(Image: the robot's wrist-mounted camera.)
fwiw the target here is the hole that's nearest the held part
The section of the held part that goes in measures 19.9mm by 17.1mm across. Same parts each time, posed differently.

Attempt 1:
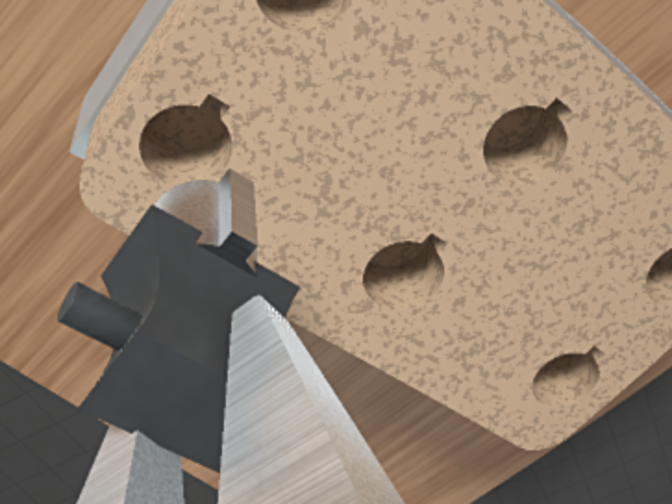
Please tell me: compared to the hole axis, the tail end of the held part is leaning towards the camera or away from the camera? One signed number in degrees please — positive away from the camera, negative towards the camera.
0

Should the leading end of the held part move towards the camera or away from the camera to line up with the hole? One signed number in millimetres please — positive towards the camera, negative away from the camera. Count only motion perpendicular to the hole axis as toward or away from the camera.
+1

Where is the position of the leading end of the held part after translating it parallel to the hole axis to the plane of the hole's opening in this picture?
[202, 151]

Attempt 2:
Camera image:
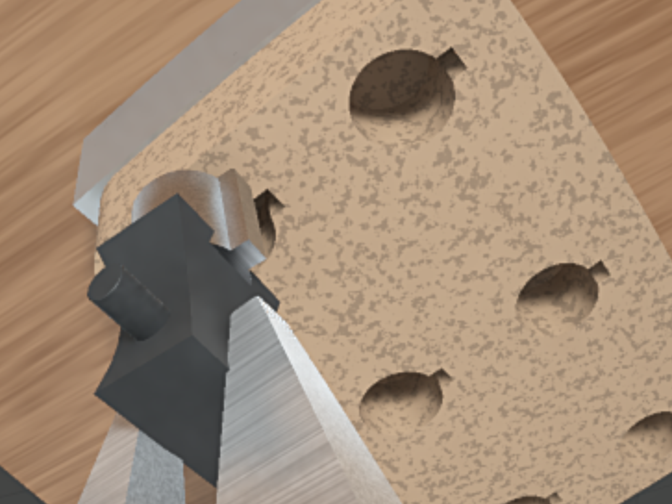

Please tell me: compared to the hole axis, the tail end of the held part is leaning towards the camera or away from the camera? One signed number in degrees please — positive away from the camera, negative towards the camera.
+5

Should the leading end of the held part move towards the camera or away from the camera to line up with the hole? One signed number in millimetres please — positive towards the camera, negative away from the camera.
-8

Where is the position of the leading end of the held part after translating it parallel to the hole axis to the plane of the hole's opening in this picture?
[184, 202]

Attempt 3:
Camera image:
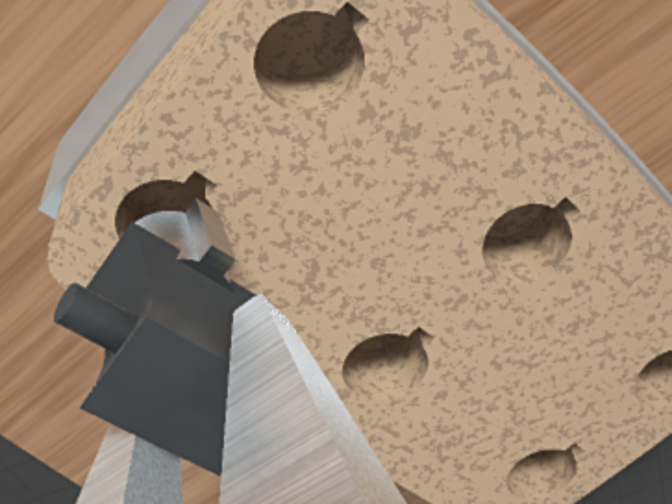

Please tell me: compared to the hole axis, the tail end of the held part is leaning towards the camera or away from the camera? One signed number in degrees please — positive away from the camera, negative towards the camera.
-9

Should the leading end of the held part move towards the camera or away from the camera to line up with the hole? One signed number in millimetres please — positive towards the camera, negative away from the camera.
+2

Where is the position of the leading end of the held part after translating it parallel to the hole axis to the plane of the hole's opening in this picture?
[168, 232]

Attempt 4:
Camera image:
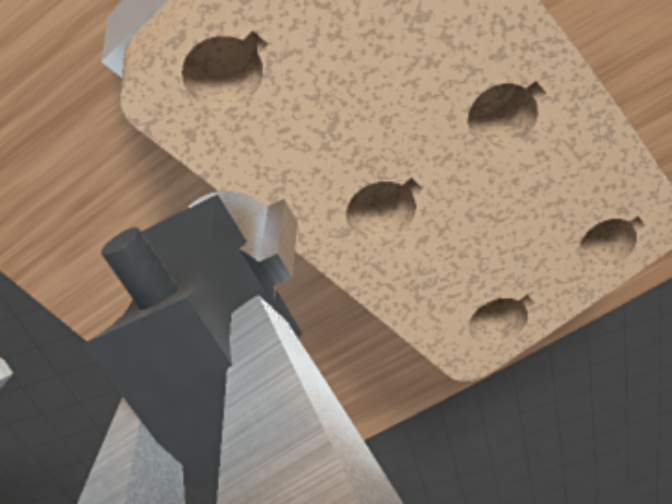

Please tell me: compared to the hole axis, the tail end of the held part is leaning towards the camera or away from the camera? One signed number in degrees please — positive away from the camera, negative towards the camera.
-11

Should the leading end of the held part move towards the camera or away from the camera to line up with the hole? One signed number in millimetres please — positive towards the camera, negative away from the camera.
+2

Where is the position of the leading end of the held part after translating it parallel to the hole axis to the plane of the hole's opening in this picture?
[213, 83]

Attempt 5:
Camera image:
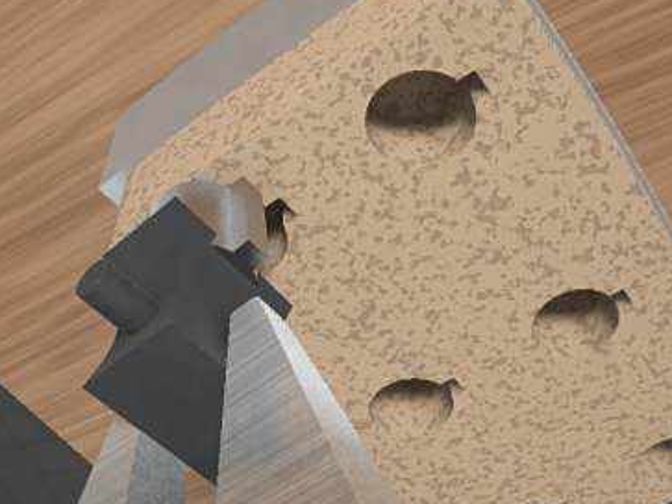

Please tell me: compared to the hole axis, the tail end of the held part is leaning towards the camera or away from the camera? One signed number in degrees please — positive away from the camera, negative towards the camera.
-5

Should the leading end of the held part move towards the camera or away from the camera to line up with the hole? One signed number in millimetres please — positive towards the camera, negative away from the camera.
-5

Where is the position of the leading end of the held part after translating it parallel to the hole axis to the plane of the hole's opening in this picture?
[201, 212]

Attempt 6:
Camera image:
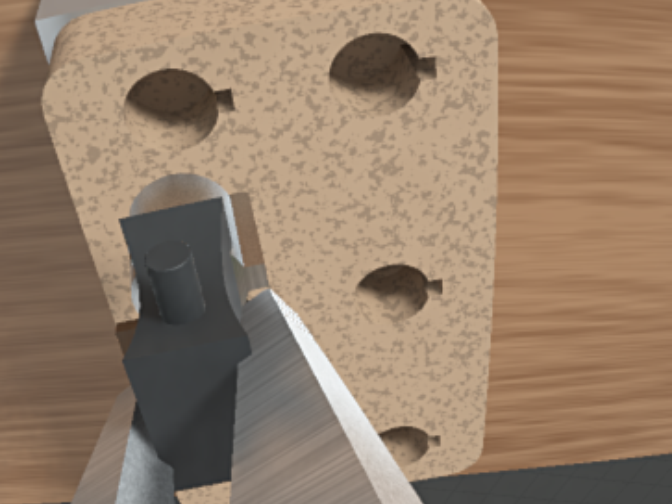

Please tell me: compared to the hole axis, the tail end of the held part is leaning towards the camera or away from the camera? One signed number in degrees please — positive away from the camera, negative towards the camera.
0

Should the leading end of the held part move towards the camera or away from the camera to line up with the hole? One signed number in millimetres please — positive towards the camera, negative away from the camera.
+5

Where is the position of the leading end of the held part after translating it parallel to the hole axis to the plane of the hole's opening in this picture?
[176, 135]

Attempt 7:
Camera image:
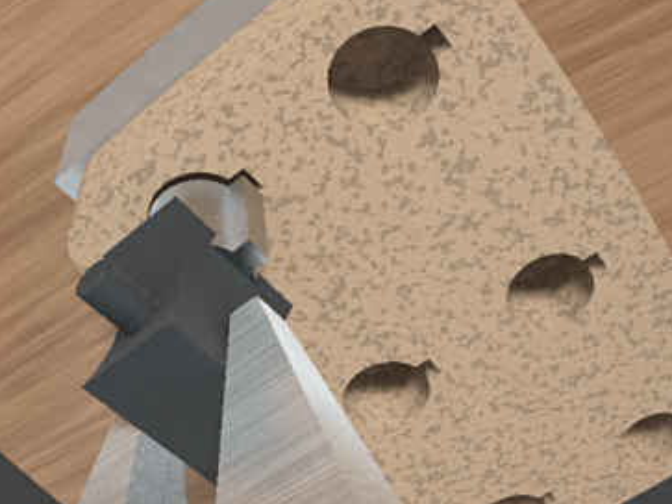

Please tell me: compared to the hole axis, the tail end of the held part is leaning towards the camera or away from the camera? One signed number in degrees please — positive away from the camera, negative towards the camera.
0

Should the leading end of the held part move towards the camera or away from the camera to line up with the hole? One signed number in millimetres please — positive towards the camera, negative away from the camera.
0

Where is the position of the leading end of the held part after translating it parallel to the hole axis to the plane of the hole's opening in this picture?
[200, 218]
